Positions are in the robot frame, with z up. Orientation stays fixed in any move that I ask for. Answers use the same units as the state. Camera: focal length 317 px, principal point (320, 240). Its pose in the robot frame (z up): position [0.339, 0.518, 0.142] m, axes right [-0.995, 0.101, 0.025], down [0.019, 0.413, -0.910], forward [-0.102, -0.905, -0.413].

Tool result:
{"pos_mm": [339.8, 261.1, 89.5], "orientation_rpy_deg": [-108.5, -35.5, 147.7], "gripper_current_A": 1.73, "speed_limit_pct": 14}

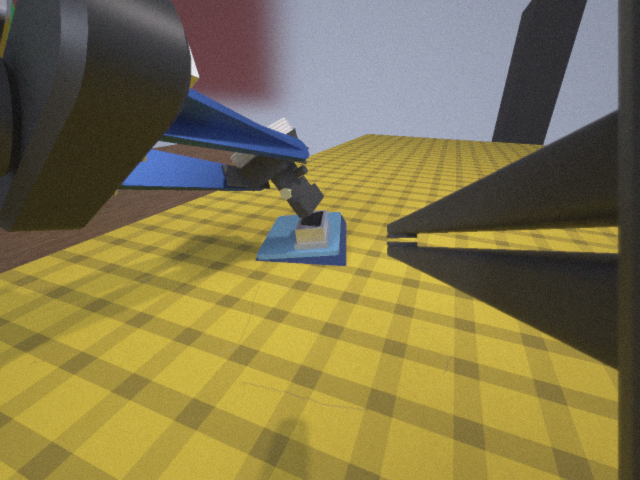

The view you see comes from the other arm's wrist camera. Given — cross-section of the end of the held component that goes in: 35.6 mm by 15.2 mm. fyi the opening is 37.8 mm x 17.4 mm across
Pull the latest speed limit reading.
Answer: 14%
